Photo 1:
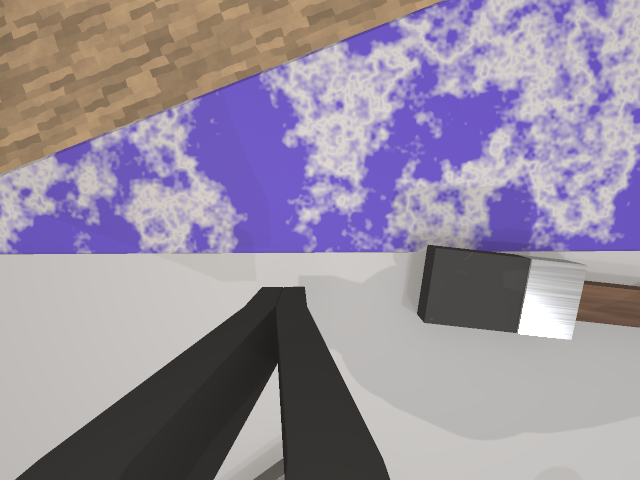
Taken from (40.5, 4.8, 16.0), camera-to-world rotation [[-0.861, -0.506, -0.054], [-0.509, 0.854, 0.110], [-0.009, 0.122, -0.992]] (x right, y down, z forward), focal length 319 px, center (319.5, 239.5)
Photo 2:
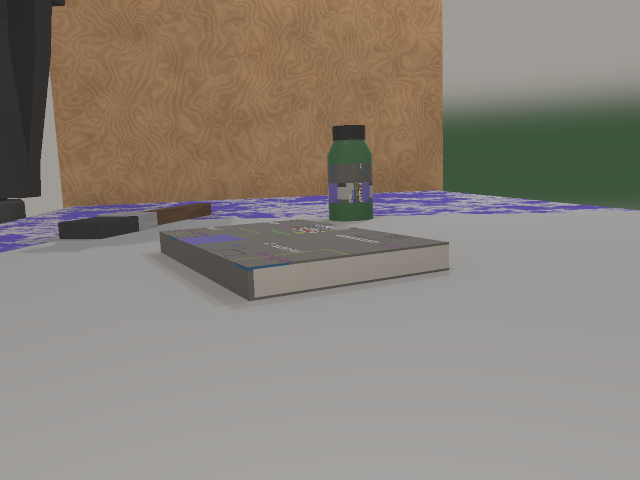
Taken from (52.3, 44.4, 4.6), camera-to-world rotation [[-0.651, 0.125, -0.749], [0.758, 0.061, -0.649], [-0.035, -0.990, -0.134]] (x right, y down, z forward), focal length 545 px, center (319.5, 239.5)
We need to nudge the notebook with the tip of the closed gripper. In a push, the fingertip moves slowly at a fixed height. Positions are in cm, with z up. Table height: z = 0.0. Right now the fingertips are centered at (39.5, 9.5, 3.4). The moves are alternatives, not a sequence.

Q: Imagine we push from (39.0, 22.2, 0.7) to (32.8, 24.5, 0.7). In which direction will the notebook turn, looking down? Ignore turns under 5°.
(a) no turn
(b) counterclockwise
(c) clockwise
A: c

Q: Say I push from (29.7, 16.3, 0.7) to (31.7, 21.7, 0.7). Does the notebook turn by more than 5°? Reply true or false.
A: false

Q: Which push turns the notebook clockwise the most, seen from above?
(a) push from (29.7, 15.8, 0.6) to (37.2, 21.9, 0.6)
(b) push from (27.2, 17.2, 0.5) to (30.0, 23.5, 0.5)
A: (b)

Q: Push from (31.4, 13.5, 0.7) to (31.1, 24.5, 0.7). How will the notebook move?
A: It slides, and turns clockwise by about 15° (seen from above).

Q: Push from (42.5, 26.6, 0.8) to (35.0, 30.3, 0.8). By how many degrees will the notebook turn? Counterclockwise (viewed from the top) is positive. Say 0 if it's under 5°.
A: 31

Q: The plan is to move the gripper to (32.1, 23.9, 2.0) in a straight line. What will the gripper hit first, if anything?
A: Nothing

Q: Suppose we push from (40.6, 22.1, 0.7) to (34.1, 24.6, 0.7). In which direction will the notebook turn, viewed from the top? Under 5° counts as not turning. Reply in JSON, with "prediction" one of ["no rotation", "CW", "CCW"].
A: {"prediction": "no rotation"}

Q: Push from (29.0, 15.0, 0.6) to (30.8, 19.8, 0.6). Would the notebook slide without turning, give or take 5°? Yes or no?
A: Yes

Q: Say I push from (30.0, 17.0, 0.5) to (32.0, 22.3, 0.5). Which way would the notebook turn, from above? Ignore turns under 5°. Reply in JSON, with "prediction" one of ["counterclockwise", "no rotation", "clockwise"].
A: {"prediction": "no rotation"}

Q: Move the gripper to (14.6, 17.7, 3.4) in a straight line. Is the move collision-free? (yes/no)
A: no

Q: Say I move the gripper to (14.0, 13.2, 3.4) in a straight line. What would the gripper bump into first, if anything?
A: The bottle

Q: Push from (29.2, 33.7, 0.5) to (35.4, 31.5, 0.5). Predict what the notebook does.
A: It slides, and turns clockwise by about 30° (seen from above).

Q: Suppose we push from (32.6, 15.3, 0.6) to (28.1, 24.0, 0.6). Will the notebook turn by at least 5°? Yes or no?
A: Yes

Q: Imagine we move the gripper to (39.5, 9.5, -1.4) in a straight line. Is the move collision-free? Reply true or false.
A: false
